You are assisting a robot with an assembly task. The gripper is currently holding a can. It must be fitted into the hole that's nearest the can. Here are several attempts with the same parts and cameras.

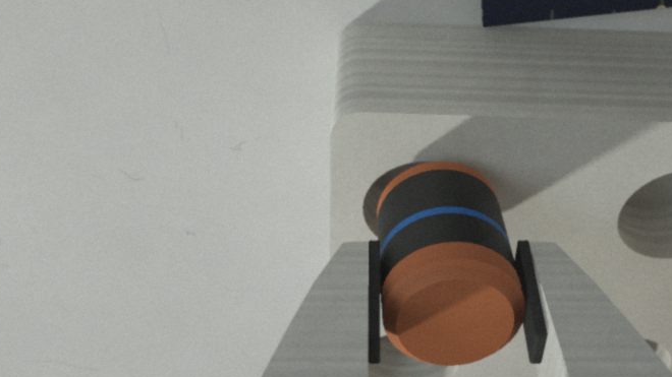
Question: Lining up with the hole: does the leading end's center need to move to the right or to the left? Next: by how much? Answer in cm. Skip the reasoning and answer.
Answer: Left, 0.2 cm
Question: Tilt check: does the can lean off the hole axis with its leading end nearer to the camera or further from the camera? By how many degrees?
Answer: Further, 7°
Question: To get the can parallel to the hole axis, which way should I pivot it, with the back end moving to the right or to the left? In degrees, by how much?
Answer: Left, 2°
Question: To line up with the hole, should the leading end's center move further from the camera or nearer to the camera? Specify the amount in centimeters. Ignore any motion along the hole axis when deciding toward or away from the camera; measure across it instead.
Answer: Further, 0.2 cm

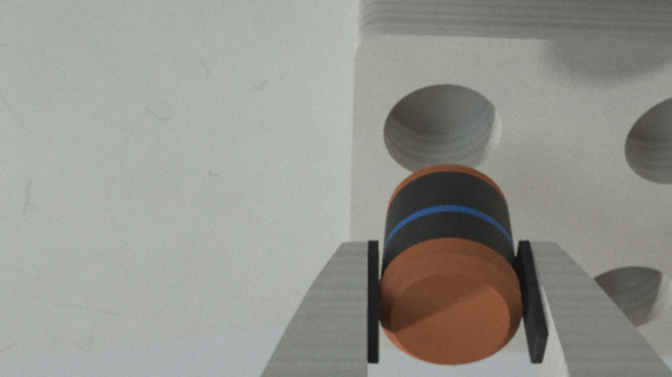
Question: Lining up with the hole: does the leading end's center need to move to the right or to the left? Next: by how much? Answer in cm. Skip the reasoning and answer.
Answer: Right, 0.1 cm
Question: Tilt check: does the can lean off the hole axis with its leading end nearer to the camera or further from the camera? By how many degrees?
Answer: Further, 11°
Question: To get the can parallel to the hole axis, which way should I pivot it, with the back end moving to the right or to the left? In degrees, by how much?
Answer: Right, 2°
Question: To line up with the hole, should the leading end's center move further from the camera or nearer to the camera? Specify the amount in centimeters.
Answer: Nearer, 0.4 cm
